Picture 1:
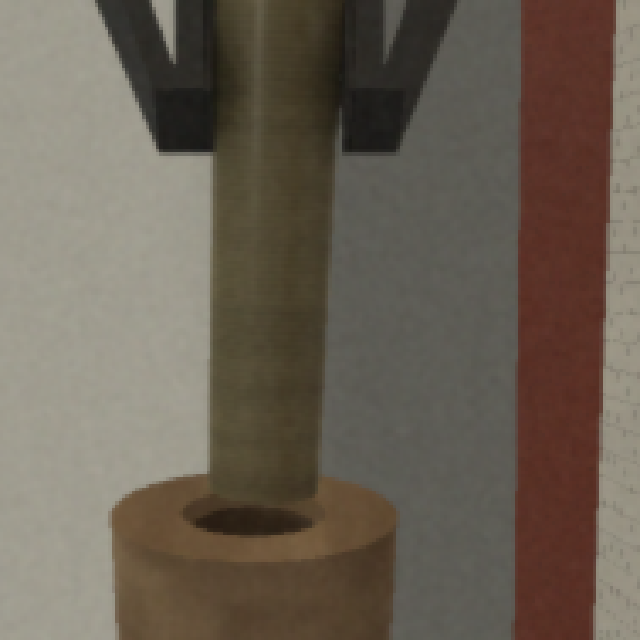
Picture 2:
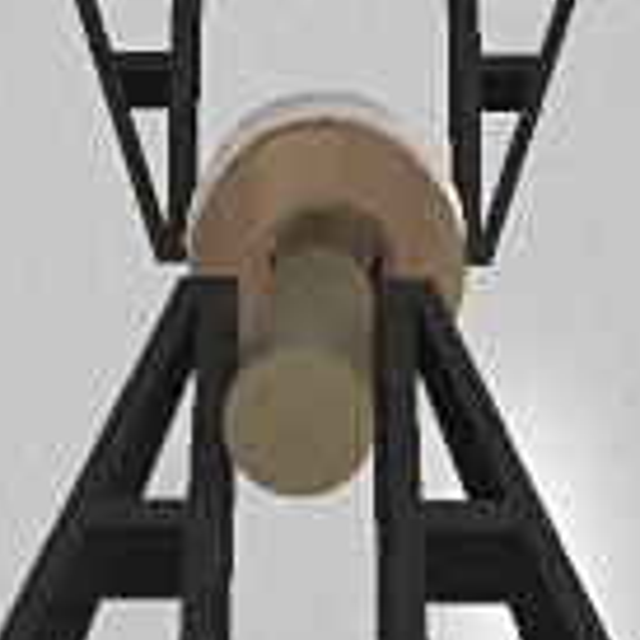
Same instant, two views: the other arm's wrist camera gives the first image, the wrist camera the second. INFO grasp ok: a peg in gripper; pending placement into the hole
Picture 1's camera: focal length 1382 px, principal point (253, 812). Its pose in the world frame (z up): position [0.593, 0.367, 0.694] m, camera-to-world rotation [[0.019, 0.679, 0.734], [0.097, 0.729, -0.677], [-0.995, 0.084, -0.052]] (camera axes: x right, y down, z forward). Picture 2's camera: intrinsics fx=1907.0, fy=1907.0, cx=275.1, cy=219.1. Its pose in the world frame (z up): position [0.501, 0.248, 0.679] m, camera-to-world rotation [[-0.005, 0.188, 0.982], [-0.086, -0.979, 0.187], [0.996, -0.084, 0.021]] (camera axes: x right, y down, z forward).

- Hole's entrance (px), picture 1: (253, 512)
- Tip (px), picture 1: (263, 487)
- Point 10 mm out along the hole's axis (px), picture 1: (253, 386)
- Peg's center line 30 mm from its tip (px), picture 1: (277, 73)
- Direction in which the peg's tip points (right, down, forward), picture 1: [-0.03, 0.87, 0.49]
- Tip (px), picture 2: (318, 300)
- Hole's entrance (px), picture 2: (327, 268)
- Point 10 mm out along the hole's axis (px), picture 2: (328, 285)
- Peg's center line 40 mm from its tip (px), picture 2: (301, 409)
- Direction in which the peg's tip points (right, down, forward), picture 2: [0.05, -0.13, 0.99]
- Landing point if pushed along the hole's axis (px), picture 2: (317, 298)
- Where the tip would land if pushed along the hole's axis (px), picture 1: (262, 502)

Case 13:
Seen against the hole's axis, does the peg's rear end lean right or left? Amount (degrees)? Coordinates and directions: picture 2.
Left, 2 degrees

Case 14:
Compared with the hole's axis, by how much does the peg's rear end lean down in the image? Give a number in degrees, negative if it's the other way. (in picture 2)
+1

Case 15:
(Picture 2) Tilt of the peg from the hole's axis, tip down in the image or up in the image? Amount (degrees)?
Up, 1 degree

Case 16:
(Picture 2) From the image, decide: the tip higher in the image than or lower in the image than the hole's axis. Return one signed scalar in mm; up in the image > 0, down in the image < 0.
-3

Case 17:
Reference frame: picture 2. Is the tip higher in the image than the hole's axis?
No

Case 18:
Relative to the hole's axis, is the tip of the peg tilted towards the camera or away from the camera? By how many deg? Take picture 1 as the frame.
Towards, 1 degree
